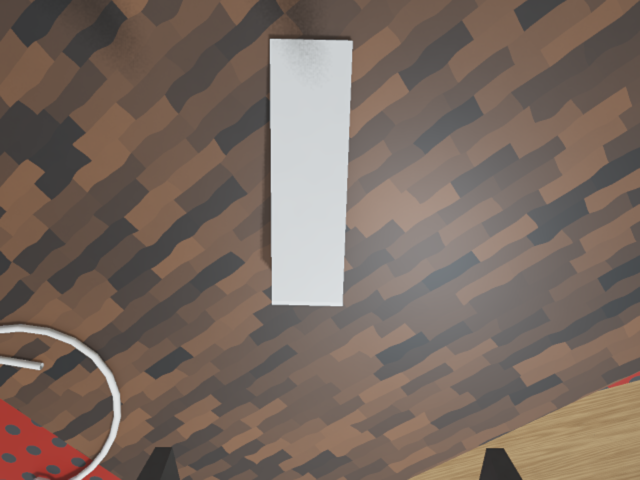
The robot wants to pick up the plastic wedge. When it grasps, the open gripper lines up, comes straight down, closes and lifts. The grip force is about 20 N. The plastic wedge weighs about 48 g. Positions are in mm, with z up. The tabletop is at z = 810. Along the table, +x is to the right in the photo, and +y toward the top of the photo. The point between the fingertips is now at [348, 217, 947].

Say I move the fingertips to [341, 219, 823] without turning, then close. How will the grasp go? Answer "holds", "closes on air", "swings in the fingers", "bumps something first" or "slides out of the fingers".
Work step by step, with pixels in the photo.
Open fingertips: [243, 219] and [378, 218]
Their height above the table: 13 mm
Way in: clear.
The fingers overlap it by 6 mm from their tips.
Width at the pads: 33 mm
Once gripped, the pads press on it head-on.
Weight: about 48 g
Center of mass: [309, 210], 3 mm horizontally from the middle of where it's gripped
The pads can hold that.
Answer: holds
